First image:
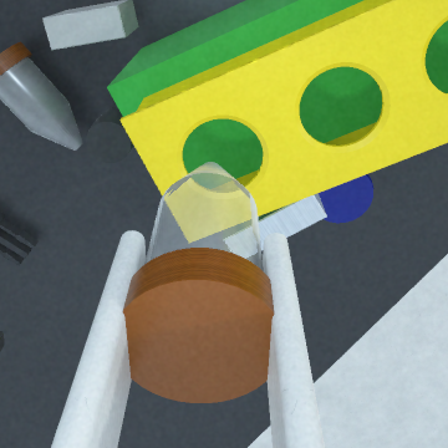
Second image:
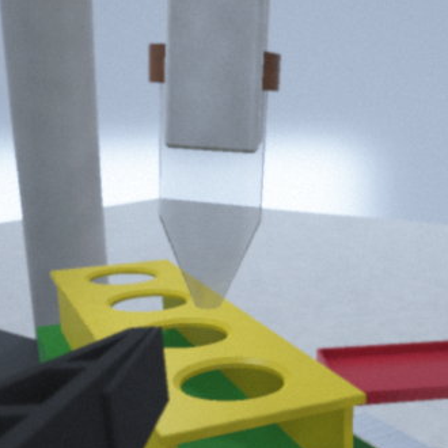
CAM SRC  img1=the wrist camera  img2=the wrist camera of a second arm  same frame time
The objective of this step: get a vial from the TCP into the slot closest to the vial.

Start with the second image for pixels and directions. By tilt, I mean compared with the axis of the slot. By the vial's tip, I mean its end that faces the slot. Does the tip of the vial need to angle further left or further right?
Further right
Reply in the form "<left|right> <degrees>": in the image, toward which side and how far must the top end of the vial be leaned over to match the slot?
left 4.1
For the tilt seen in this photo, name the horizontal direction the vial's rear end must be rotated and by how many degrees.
Left, 4.1°
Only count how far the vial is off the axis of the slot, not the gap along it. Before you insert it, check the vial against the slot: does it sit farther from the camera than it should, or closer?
Closer
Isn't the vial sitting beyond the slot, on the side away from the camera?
No
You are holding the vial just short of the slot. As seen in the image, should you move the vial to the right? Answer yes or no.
Yes
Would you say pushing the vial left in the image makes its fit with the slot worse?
Yes
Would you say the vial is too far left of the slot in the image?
Yes
